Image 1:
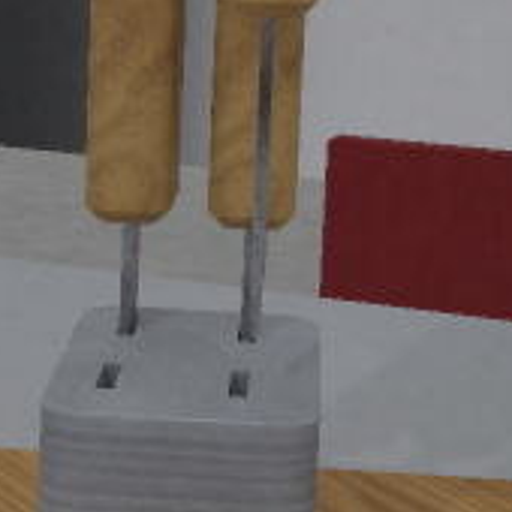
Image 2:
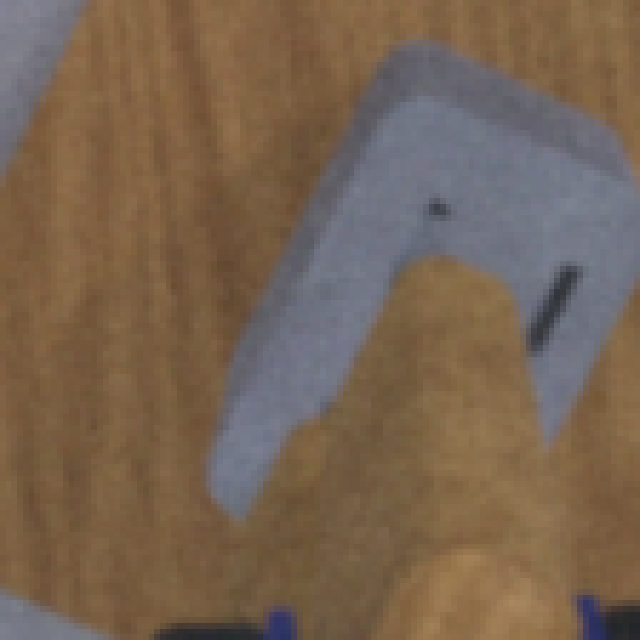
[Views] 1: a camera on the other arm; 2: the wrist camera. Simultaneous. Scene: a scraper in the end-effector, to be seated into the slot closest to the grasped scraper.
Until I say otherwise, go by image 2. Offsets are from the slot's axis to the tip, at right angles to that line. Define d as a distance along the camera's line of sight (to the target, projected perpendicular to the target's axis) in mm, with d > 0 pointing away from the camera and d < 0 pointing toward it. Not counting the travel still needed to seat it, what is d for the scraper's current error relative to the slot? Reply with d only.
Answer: -3.3

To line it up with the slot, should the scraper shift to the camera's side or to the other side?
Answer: the other side
